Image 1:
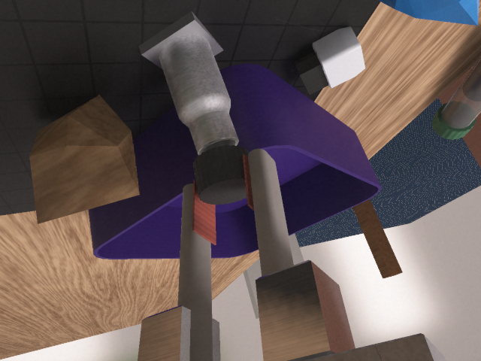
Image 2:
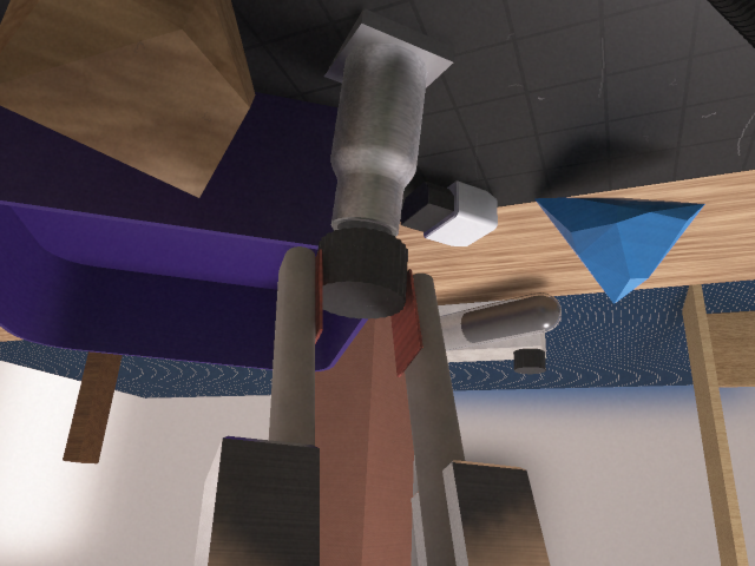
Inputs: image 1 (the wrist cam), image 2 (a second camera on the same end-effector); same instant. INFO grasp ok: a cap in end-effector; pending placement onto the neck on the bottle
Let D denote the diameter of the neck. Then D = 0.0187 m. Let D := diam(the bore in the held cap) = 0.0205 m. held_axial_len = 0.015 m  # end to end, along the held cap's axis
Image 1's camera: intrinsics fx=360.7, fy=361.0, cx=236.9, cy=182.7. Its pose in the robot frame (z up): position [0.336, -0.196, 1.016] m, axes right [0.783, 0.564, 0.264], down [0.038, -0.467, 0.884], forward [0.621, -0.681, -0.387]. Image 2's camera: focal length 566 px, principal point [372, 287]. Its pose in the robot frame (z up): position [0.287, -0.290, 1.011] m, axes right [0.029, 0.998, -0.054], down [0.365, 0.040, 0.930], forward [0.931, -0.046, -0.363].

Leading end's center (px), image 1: [221, 160]
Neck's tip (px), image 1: [218, 148]
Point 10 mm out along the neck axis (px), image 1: [226, 169]
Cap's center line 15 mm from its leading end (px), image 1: [228, 192]
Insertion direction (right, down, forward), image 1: [-0.33, -0.91, 0.24]
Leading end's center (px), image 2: [363, 250]
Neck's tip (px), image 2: [364, 230]
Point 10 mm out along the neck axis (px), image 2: [360, 265]
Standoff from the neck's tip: 6.1 mm
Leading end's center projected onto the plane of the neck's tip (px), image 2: [366, 229]
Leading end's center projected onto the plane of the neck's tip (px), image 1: [217, 147]

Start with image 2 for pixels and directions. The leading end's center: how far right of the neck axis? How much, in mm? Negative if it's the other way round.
0.3

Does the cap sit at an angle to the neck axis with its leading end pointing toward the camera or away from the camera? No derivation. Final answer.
Away

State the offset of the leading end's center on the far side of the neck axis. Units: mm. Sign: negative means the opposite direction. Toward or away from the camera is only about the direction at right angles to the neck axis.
-1.3

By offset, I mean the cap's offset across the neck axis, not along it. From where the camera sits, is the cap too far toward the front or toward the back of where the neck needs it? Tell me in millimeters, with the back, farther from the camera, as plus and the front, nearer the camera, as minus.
-1.3 mm

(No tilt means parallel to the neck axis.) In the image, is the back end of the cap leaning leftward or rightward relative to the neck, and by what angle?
Rightward, 2°

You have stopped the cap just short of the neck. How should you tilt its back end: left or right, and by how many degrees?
Left, 2°

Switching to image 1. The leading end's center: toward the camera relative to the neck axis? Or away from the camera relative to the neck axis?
Toward

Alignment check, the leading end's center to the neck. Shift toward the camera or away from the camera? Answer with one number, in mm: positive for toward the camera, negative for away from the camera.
-1.2

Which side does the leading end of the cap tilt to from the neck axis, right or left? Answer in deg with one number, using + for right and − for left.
6

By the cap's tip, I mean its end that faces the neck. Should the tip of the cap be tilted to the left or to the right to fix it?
The tip should be tilted to the left.
